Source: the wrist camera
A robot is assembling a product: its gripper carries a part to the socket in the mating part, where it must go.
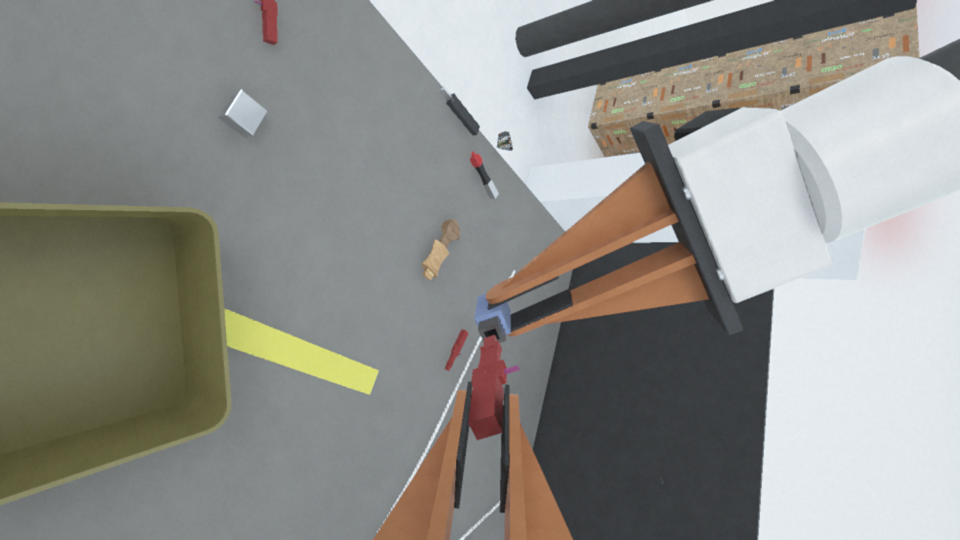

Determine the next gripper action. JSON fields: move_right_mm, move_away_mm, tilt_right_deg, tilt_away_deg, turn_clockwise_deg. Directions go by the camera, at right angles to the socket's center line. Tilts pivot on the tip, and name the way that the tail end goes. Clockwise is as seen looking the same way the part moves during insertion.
{"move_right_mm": -0.1, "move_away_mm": -0.2, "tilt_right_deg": 0, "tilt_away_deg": 0, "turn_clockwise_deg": 0}
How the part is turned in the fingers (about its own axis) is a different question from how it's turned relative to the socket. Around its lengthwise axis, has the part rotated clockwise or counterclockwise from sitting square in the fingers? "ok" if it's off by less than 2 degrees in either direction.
counterclockwise
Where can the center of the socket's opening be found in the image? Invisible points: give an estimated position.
x=491, y=335
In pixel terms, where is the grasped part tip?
x=491, y=340
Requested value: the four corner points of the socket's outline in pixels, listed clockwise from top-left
x=483, y=332, x=495, y=328, x=500, y=338, x=488, y=342
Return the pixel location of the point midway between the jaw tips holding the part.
x=487, y=403
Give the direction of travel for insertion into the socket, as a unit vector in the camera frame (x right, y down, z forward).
[0.06, -0.34, 0.94]
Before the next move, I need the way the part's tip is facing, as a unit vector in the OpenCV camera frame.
[0.06, -0.34, 0.94]
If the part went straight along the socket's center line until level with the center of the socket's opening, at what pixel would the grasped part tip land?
x=491, y=335
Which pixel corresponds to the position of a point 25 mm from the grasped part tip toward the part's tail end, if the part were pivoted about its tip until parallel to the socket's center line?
x=489, y=376
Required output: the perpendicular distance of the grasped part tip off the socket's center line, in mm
0.2 mm
